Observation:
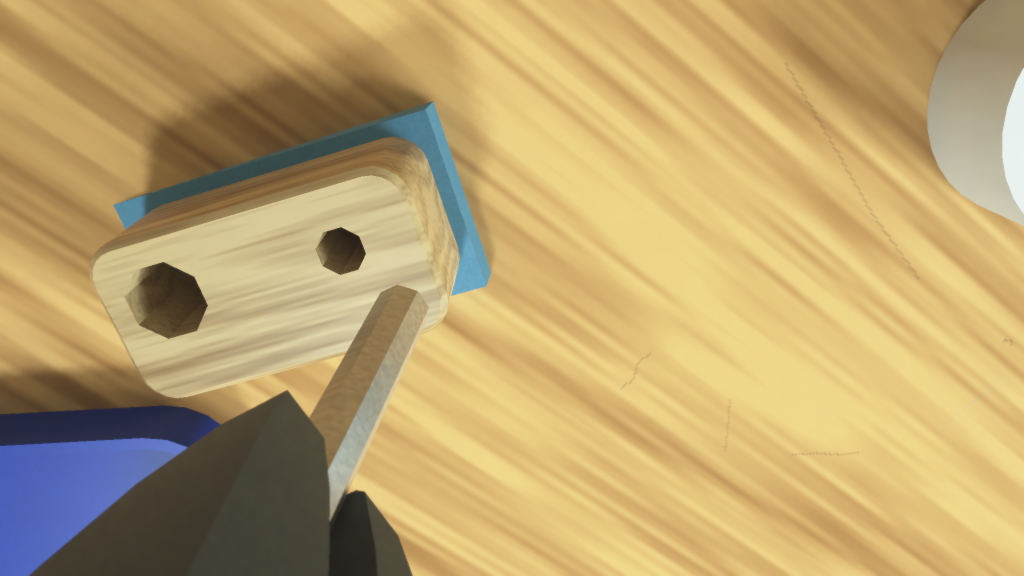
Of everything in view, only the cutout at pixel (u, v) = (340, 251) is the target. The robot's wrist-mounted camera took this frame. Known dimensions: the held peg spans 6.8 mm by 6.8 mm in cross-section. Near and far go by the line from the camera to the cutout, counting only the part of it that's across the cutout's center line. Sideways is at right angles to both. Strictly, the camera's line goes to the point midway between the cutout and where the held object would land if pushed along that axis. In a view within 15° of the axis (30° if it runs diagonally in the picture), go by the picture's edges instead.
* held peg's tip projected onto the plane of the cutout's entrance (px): (428, 239)
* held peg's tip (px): (403, 307)
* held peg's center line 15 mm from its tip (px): (369, 373)
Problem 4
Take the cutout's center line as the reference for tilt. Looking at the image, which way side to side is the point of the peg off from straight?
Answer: Right
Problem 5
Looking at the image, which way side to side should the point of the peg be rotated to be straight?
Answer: Left
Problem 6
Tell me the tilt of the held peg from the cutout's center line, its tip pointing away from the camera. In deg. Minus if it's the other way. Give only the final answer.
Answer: -11
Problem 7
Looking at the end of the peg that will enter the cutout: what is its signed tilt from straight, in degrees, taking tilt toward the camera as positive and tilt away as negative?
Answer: 11°
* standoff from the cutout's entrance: 27.5 mm
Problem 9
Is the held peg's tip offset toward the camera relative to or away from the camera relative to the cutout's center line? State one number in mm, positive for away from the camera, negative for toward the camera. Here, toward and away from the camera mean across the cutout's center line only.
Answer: -8.9
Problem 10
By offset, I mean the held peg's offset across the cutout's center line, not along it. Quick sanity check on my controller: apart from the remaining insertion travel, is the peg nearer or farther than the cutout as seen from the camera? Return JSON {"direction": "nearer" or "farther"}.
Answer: {"direction": "nearer"}
